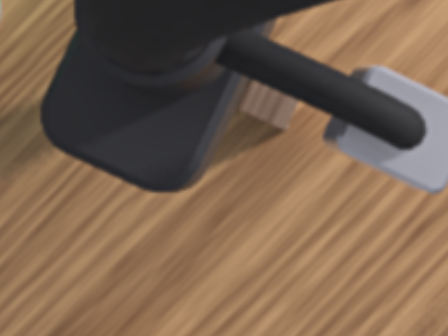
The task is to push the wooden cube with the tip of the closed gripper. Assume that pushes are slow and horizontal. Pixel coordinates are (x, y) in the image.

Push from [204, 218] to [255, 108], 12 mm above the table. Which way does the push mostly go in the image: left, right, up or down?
up

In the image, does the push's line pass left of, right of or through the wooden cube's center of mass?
Left of it

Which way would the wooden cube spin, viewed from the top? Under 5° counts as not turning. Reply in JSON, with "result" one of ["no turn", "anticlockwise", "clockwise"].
{"result": "clockwise"}
